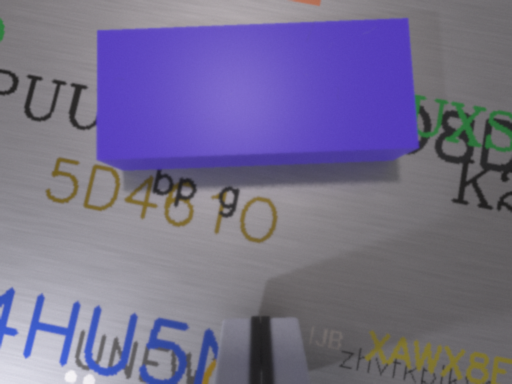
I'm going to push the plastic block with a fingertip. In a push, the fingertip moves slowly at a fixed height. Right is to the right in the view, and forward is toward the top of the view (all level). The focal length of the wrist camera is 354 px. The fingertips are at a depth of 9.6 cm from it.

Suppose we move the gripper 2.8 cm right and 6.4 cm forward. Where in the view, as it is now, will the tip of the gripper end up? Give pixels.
(357, 123)

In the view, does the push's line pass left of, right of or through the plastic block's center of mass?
Right of it

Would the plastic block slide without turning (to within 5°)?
No

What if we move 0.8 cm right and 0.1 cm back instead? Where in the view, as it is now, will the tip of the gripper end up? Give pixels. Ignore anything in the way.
(289, 357)
